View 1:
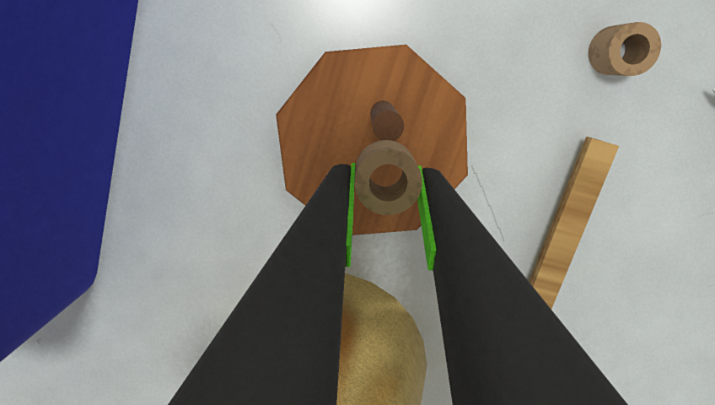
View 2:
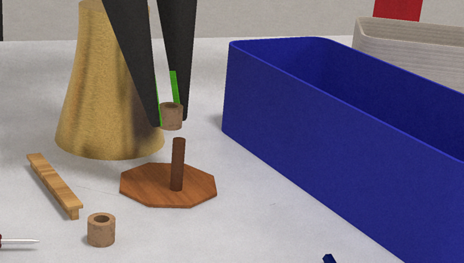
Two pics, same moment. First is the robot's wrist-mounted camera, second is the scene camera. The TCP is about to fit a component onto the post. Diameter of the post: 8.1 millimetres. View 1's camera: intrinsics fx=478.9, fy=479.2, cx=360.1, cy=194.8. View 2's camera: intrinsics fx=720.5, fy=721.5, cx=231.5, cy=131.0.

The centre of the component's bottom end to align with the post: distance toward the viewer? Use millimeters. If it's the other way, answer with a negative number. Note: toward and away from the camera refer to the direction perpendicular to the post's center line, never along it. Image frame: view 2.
8.0
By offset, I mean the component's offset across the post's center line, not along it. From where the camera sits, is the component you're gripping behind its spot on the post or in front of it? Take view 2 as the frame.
Behind
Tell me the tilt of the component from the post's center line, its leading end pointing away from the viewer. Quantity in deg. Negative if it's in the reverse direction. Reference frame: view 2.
0
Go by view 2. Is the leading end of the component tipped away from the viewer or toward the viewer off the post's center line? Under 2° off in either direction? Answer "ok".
ok
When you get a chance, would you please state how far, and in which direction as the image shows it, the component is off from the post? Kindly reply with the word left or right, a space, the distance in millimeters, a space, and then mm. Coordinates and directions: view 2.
left 6.4 mm
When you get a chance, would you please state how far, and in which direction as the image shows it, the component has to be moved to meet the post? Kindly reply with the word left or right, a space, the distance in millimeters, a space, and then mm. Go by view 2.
right 6.4 mm
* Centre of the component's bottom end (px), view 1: (385, 169)
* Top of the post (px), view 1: (388, 126)
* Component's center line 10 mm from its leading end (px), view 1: (387, 179)
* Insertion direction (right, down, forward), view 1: [0.00, -0.26, 0.96]
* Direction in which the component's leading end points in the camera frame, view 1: [0.00, -0.26, 0.96]
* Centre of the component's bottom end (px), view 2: (169, 126)
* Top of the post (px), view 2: (179, 139)
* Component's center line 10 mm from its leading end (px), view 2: (170, 111)
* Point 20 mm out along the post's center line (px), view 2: (181, 108)
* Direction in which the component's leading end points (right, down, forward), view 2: [-0.09, 0.93, 0.36]
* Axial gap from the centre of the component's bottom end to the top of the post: 5.0 mm
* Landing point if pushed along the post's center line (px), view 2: (169, 133)
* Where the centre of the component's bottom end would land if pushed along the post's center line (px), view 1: (384, 165)
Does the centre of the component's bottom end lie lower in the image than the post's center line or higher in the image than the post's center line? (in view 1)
Lower
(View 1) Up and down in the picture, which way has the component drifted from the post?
Down
